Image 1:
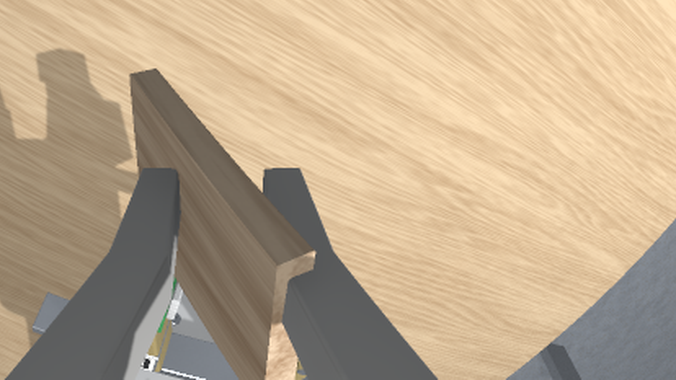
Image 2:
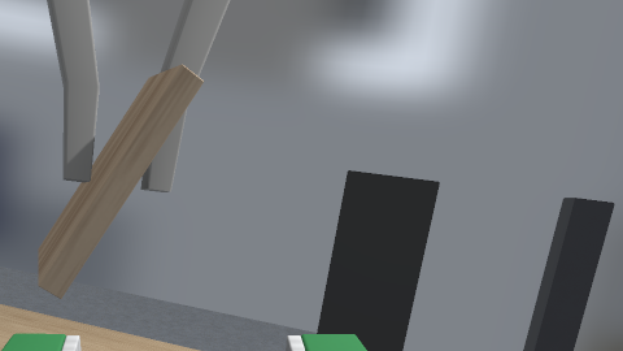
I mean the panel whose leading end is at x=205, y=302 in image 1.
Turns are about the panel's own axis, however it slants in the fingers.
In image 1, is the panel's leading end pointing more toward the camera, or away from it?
Away

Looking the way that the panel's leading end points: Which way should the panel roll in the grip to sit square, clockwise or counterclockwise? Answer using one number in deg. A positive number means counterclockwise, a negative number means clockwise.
-27
